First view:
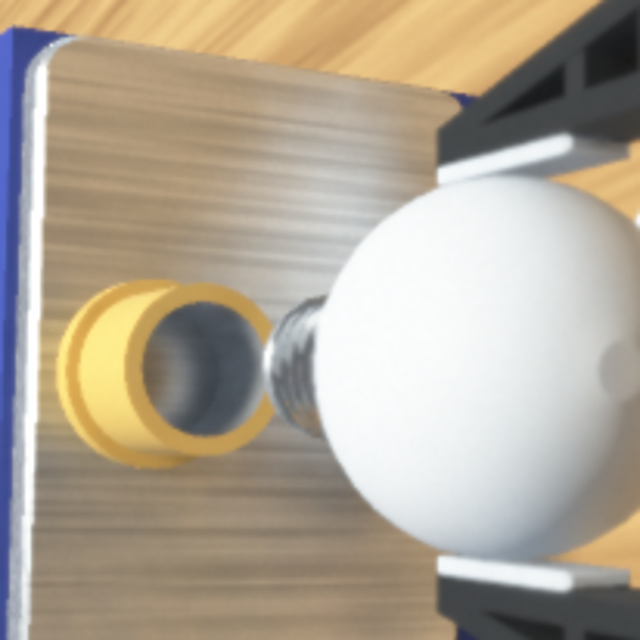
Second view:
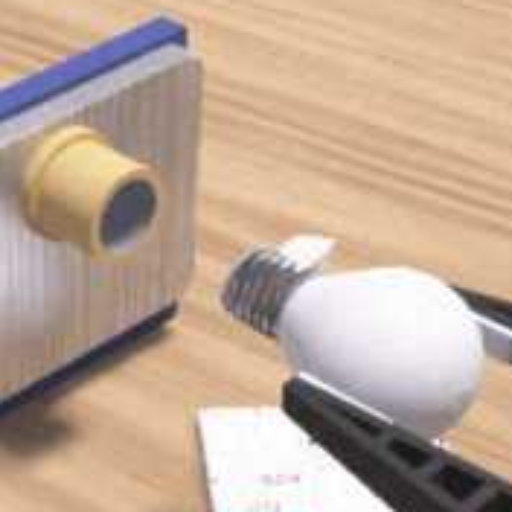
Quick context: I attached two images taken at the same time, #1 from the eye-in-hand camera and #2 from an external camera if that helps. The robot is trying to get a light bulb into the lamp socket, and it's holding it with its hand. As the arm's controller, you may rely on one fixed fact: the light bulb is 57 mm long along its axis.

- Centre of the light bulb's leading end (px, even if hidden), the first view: (325, 367)
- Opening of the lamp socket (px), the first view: (206, 369)
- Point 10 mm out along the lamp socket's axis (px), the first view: (236, 366)
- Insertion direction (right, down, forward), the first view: [-0.49, 0.00, 0.87]
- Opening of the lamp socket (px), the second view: (128, 216)
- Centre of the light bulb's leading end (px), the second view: (247, 280)
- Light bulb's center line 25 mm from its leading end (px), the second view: (335, 330)
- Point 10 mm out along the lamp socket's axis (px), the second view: (159, 233)
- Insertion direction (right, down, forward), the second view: [-0.65, -0.47, 0.61]
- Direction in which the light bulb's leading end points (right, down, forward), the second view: [-0.62, -0.48, 0.62]
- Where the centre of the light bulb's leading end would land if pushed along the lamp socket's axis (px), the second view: (124, 216)
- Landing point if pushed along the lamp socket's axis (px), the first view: (201, 376)

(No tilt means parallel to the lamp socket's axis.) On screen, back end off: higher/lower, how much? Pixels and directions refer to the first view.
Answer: Lower, 2°

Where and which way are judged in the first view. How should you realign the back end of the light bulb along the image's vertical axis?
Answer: Tilt it up

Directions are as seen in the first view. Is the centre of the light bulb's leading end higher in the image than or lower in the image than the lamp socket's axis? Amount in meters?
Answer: 0.0010 m lower

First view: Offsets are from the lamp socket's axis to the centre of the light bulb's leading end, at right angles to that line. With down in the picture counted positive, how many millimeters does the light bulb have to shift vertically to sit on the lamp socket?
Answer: -1.0 mm

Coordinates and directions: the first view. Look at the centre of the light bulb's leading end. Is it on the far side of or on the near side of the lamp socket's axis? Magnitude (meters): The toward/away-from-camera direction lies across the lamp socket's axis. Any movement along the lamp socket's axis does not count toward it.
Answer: 0.0008 m to the near side
